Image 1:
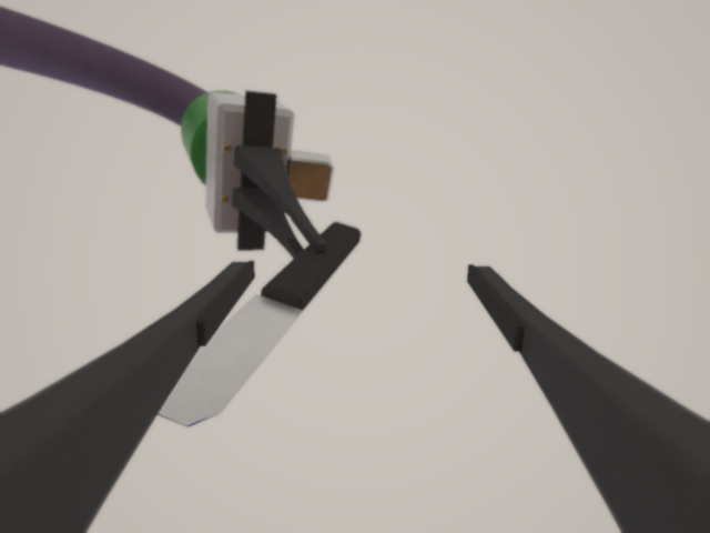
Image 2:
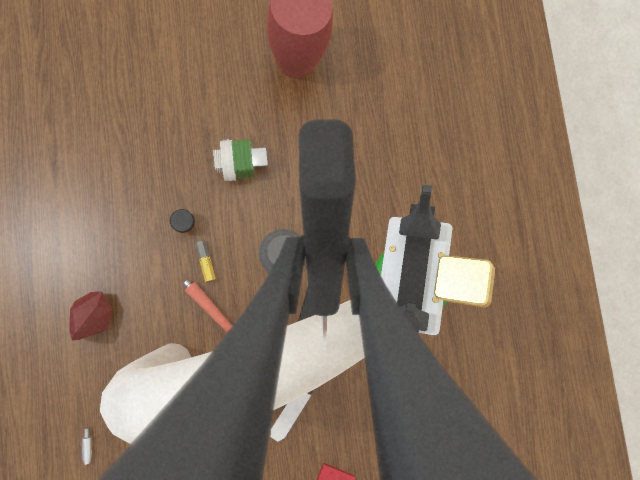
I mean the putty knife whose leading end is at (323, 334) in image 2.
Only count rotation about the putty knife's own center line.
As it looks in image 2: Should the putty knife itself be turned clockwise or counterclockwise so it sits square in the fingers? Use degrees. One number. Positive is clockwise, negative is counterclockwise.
3
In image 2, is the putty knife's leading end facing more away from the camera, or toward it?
away
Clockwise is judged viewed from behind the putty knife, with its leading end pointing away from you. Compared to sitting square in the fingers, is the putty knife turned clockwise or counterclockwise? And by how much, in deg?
counterclockwise, 3°
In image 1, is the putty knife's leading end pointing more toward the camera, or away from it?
toward
